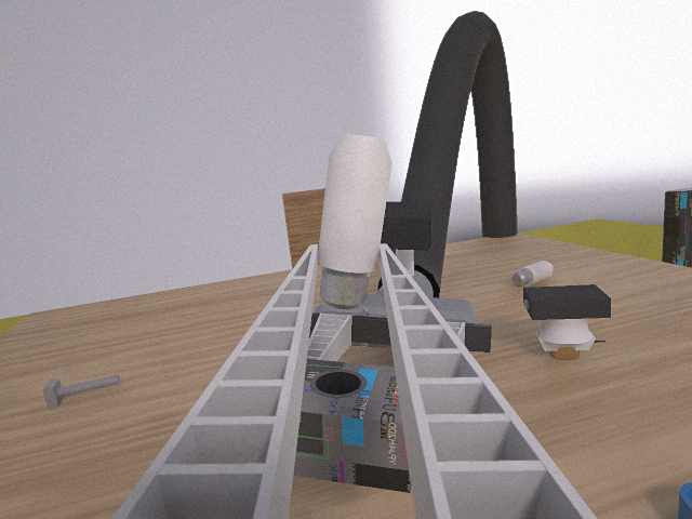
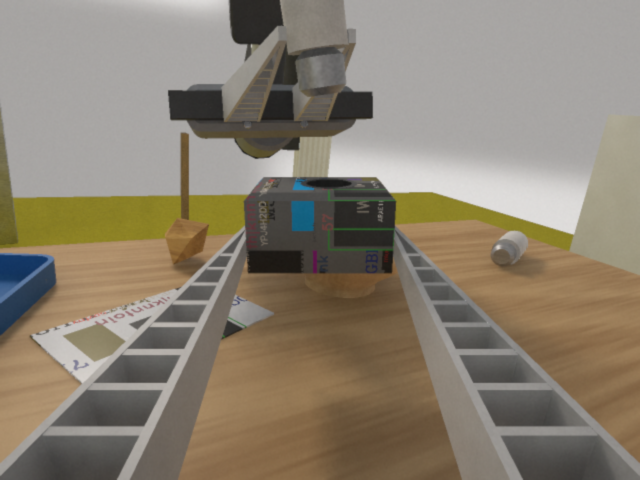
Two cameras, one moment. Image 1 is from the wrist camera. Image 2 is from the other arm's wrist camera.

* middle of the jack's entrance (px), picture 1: [338, 382]
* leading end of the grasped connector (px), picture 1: [341, 303]
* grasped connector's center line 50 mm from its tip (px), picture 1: [361, 154]
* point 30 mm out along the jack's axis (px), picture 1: [336, 303]
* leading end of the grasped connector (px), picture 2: [323, 94]
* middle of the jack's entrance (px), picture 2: [329, 183]
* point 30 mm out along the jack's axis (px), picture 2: [329, 95]
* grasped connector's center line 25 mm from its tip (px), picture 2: [313, 12]
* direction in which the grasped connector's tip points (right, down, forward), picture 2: [0.14, 0.94, 0.33]
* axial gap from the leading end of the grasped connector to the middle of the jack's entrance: 30.1 mm
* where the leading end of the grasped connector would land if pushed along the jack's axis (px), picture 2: [323, 183]
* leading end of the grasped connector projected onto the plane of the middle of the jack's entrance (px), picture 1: [343, 384]

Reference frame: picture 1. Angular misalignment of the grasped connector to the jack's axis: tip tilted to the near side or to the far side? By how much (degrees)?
far side, 0.7°

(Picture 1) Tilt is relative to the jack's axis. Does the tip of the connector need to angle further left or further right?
Further right

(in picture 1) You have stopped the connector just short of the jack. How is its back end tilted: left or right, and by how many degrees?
Right, 7.9°

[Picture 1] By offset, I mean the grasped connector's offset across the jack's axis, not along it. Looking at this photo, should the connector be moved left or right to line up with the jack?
It should be moved left.

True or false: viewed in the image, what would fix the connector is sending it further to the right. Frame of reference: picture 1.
False

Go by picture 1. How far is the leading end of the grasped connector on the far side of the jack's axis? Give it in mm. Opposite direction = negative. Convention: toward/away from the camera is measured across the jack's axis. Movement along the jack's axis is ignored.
-1.0

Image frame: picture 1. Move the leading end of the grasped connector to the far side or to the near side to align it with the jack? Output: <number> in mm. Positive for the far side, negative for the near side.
+1.0

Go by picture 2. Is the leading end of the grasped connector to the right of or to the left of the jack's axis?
left
